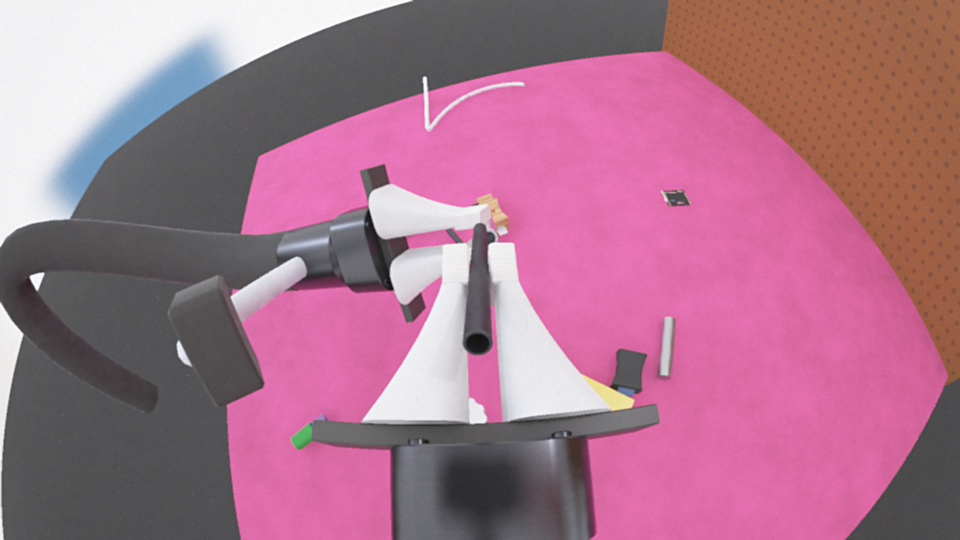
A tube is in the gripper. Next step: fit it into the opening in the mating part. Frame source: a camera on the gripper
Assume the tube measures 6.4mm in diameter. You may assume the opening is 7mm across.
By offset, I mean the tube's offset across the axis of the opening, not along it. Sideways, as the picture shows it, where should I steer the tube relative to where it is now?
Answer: Further right

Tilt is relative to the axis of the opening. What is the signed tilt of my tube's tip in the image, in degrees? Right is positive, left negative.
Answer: 2°

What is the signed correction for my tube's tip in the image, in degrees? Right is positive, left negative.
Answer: -2°

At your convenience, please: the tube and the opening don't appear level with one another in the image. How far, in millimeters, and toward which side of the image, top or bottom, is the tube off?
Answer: Toward the top, 4.8 mm
